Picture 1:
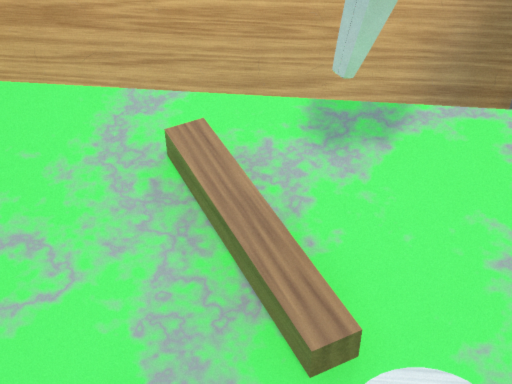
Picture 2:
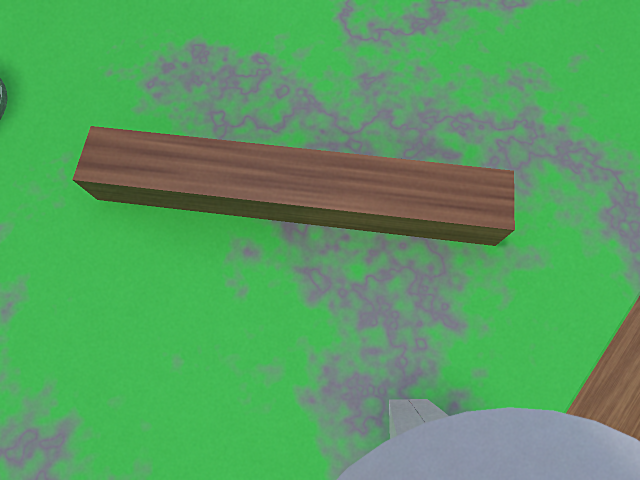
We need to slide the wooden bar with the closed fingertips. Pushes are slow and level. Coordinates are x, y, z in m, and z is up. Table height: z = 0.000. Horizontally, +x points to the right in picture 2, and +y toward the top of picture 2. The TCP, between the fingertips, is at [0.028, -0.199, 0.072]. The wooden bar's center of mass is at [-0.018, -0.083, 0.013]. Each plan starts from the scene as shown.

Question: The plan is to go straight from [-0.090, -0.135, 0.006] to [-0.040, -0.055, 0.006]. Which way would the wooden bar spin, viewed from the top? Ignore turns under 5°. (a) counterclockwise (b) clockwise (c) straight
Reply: b

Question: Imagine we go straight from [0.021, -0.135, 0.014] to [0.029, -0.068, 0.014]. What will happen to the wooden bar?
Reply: It slides, and turns counterclockwise by about 20° (seen from above).

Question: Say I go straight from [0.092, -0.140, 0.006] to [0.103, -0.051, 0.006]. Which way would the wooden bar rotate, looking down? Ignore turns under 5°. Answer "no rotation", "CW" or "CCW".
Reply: CCW

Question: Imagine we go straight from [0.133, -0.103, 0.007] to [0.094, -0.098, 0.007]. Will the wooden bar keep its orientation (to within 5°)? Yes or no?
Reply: Yes

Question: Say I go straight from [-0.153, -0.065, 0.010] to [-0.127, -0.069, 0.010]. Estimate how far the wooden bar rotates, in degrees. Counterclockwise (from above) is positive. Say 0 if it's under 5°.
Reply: 0
